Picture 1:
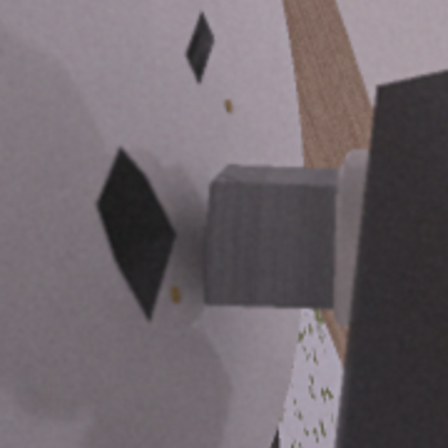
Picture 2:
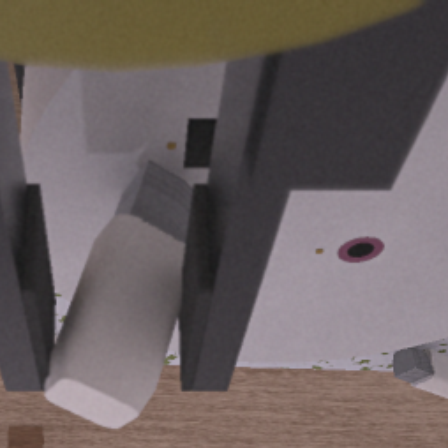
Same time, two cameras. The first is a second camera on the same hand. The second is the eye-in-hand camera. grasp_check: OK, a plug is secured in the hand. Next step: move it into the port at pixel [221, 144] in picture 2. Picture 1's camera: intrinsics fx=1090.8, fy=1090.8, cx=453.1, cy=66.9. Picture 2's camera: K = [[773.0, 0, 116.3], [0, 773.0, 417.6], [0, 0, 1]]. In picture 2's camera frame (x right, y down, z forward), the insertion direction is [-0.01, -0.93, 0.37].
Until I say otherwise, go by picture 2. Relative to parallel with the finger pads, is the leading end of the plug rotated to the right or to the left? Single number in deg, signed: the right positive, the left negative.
+17
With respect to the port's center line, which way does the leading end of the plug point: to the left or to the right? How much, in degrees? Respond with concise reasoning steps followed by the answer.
Leading end at (163, 193)
50 mm back along its center line: (94, 393)
If it were straight, that would be at (171, 406)
The difference has a component of 74.7 px to the left
At about 5.2 px/mm, that's 74.7 / 5.2 = 14.4 mm
Its tail end leans asin(14.4 / 50) = 17° that way, so its leading end points to the right
Answer: right, 17°
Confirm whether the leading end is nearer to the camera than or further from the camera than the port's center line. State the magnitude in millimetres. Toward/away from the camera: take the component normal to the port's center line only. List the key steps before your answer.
Picture 2: leading end at (163, 193), port at (221, 144)
Picture 1: leading end at (217, 229), port at (137, 226)
Let g be the gap along the axis, d the offset away from picture 2's camera, and s the offset to the right in picture 2
s ≈ -12.6 mm
In picture 2 it looks 8.4 mm out along the axis: 0.76 g + 0.65 d + 0.03 s = 8.4
In picture 1 it looks 2.5 mm across the axis (down is positive): -0.66 d - 0.75 s = 2.5
Solving: g = 2.5 mm, d = 10.5 mm
Answer: further, 10.5 mm
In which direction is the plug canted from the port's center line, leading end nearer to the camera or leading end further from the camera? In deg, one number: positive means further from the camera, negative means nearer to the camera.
+4
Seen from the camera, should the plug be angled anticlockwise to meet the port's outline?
Yes
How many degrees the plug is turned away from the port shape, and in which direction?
25° clockwise
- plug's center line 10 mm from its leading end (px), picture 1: (299, 232)
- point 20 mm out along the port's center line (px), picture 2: (227, 226)
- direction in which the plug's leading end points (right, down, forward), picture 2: [0.29, -0.88, 0.38]
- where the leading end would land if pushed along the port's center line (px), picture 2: (163, 182)
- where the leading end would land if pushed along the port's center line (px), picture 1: (196, 234)
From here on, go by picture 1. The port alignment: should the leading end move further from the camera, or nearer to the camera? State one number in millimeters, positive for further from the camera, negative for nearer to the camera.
-16.2
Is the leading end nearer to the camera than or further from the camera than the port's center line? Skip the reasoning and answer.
further
